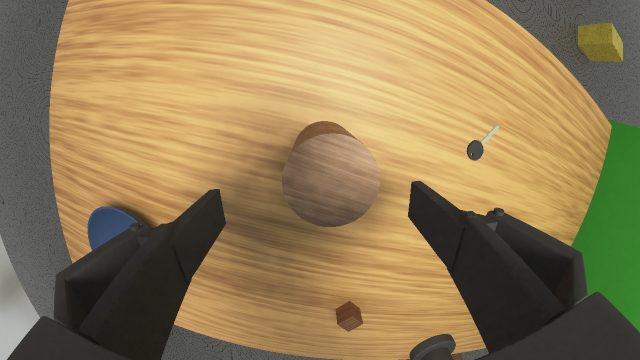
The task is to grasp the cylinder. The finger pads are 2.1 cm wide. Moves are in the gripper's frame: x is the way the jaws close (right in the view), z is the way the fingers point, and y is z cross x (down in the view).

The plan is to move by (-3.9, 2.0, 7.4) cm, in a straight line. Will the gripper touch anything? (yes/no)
yes

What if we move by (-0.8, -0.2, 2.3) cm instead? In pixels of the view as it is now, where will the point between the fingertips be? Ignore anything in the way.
(302, 186)

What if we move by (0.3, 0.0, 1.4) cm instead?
(320, 194)

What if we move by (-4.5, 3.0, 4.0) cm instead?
(254, 221)

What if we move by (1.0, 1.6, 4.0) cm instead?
(331, 201)

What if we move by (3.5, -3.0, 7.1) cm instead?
(358, 129)

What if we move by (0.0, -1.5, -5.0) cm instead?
(317, 225)

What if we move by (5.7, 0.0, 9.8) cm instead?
(376, 158)

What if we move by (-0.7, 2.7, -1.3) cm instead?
(305, 261)
